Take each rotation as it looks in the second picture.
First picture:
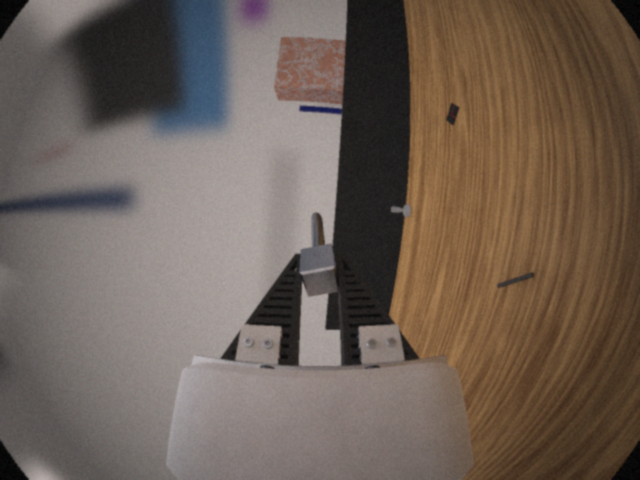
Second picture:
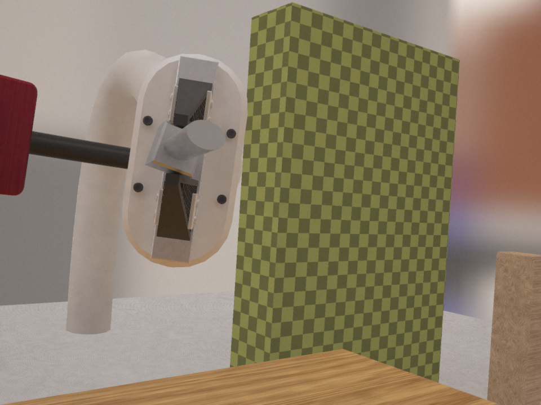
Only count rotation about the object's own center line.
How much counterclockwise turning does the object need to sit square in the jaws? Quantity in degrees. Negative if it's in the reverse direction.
12
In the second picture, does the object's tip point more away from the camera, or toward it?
toward
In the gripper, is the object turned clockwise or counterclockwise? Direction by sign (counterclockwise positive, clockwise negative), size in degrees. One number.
-12
